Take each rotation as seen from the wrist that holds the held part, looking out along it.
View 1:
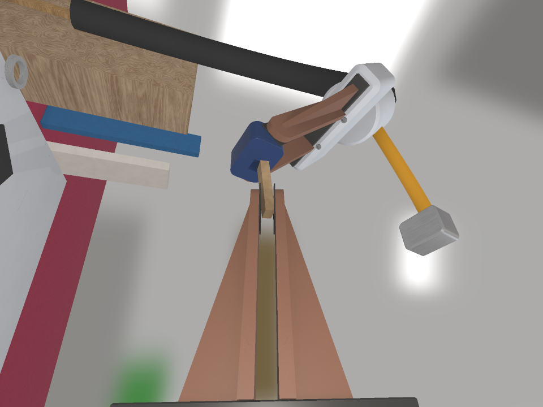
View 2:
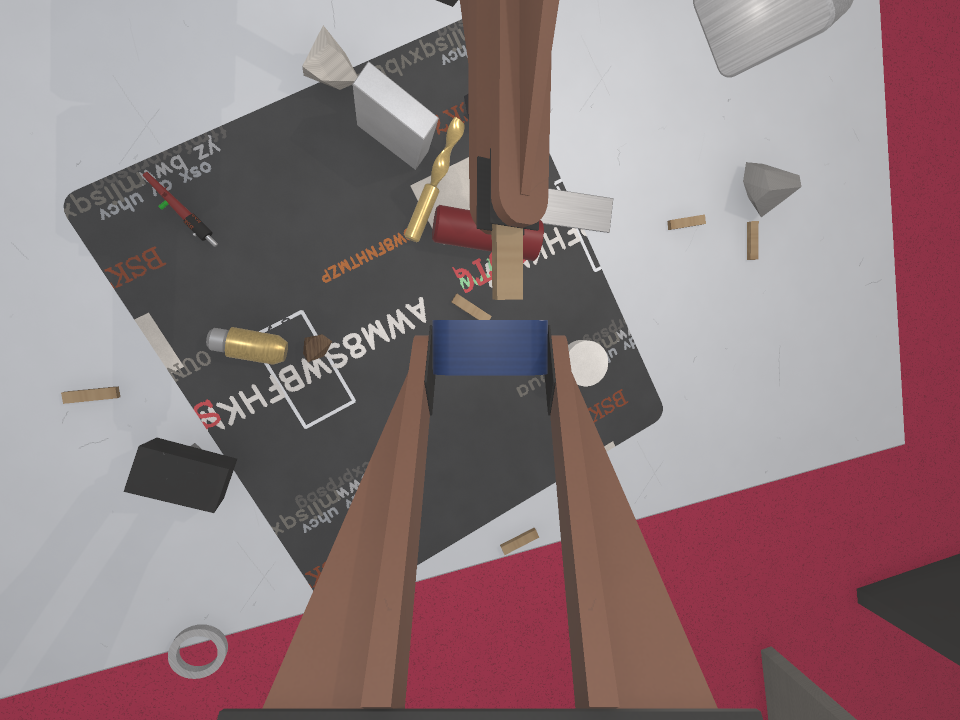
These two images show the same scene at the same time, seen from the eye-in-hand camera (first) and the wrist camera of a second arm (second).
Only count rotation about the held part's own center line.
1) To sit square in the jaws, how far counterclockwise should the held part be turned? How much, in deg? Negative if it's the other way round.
14.5
